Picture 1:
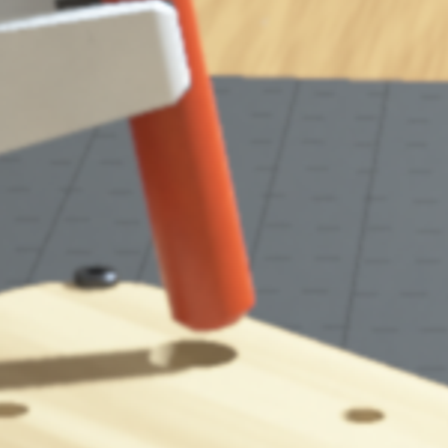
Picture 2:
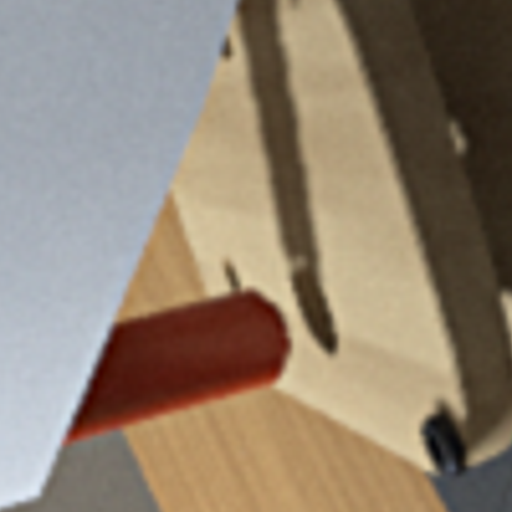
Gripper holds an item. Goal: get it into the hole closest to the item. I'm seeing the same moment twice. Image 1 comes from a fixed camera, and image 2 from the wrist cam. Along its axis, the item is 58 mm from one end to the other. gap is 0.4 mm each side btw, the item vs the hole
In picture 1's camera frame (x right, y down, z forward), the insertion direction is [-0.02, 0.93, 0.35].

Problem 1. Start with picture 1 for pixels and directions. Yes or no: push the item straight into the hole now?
No. Tilt the item's tail end 11 degrees to the right, pivoting on its tip. Shift the item 3 mm to the left. Then slide it straight in.
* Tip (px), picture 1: (215,322)
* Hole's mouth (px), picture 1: (192,354)
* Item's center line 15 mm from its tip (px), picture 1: (191,210)
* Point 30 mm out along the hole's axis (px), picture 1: (192,125)
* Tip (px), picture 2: (275,331)
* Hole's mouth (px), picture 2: (312,304)
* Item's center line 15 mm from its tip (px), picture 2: (150,366)
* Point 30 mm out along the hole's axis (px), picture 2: (56,405)
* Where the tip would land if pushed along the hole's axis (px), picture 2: (310,317)
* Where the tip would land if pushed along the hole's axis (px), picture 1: (215,355)
